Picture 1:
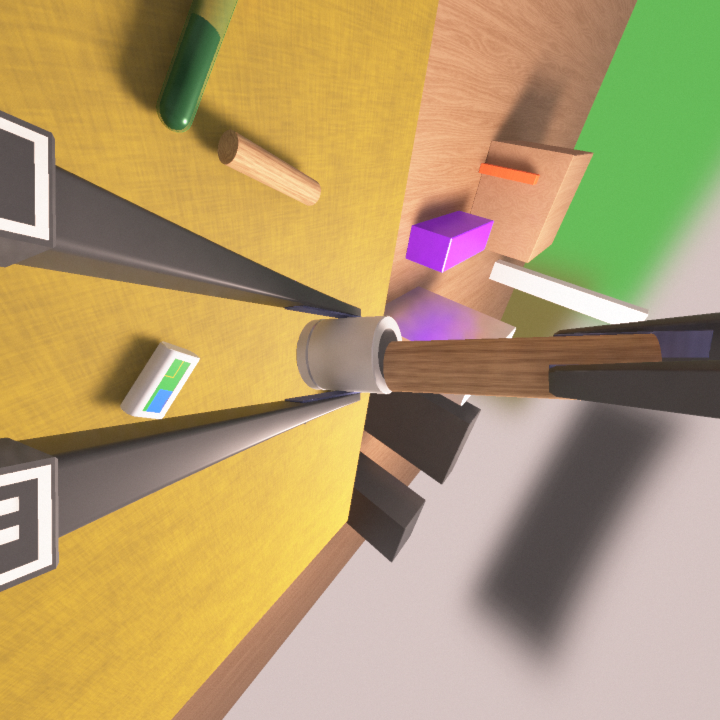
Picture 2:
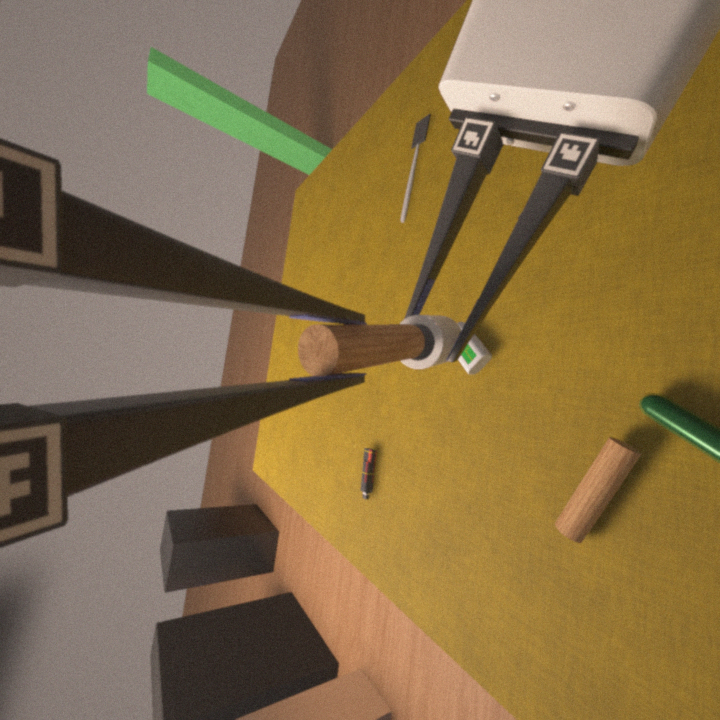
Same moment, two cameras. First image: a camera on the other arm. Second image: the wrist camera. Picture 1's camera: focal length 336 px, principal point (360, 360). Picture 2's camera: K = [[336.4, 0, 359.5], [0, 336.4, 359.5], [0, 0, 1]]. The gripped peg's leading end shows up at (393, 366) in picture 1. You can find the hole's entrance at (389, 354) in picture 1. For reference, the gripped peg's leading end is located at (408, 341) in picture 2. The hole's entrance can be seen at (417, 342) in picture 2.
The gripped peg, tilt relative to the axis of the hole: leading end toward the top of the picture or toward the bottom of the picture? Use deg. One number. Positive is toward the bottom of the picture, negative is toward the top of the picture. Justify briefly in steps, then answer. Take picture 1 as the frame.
Leading end at (393, 366)
50 mm back along its center line: (537, 367)
If it were straight, that would be at (537, 369)
The difference has a component of 2.0 px toward the top of the picture
At about 3.1 px/mm, that's 2.0 / 3.1 = 0.6 mm
Its rear end leans asin(0.6 / 50) = 1° that way, so its leading end points toward the bottom of the picture
=> 1
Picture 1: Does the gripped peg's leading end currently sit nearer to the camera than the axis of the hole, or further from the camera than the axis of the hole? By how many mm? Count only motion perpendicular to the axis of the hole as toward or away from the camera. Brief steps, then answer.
Picture 1: leading end at (393, 366), hole at (389, 354)
Picture 2: leading end at (408, 341), hole at (417, 342)
Let g be the gap along the axis, d the offset away from picture 1's camera, and s the offset downward in picture 1
s ≈ 4.5 mm
In picture 1 it looks 1.7 mm out along the axis: 0.92 g + 0.39 d - 0.01 s = 1.7
In picture 2 it looks -0.9 mm across the axis (down is positive): 0.83 d - 0.56 s = -0.9
Solving: g = 1.1 mm, d = 2.0 mm
=> further, 2.0 mm
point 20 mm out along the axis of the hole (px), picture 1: (440, 355)
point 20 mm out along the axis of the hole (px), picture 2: (400, 344)
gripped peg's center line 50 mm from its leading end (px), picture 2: (359, 346)
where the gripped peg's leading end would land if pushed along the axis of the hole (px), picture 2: (409, 341)
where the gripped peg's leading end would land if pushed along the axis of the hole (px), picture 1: (391, 366)
